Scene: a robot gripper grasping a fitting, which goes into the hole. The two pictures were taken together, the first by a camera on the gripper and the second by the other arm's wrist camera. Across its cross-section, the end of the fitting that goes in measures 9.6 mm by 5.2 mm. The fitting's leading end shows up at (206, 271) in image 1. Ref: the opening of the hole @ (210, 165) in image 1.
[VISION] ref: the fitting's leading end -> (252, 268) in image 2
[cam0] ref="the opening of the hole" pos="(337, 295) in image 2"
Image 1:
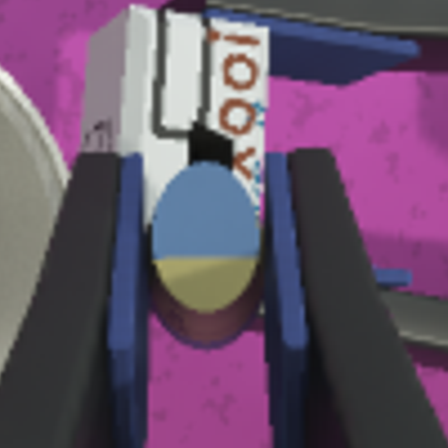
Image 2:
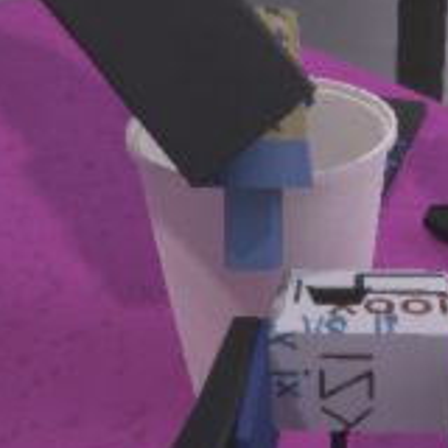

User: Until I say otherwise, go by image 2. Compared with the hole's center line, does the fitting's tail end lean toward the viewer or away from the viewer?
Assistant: Away

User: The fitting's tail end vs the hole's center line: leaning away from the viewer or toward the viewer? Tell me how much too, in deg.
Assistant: Away, 21 degrees

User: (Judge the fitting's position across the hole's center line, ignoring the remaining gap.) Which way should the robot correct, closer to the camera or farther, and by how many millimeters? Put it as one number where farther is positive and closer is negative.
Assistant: -2.5 mm

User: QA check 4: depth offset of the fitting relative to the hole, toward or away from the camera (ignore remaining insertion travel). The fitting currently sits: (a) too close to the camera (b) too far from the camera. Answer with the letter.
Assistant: b

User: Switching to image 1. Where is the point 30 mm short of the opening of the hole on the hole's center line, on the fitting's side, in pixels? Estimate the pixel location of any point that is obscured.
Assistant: (312, 126)

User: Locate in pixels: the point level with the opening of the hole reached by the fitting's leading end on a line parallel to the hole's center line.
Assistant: (194, 273)

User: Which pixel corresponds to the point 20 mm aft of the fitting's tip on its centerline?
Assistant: (205, 256)

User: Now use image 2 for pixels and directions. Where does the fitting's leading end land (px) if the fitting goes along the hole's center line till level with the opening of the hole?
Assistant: (253, 290)

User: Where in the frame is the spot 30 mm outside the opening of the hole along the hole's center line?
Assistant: (337, 115)

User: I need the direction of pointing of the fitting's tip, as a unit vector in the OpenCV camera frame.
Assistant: [0.00, 1.00, 0.02]

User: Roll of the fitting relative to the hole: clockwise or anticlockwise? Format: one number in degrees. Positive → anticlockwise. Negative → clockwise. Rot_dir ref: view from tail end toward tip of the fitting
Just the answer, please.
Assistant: 4

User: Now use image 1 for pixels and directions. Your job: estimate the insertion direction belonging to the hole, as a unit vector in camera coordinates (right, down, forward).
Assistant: [-0.37, 0.27, 0.89]

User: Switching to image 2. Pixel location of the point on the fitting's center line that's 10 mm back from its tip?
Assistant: (252, 206)
